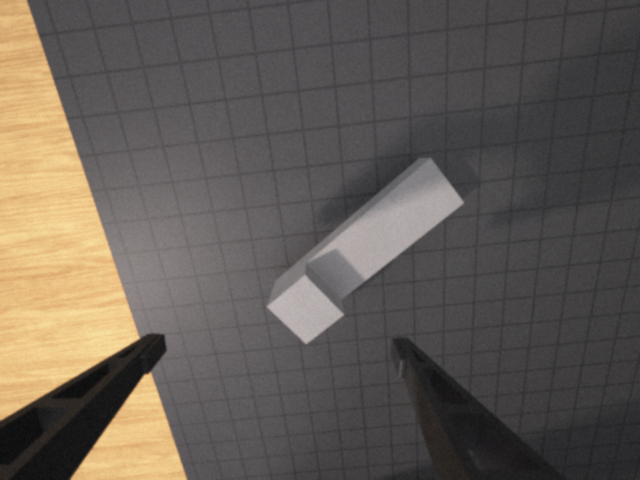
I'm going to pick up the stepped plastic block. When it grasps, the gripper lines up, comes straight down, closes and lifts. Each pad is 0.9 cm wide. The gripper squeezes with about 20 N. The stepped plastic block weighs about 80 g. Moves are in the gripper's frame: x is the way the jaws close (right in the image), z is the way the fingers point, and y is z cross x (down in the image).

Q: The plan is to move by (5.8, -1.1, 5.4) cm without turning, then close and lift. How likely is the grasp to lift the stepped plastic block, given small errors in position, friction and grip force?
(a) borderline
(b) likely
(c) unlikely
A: c
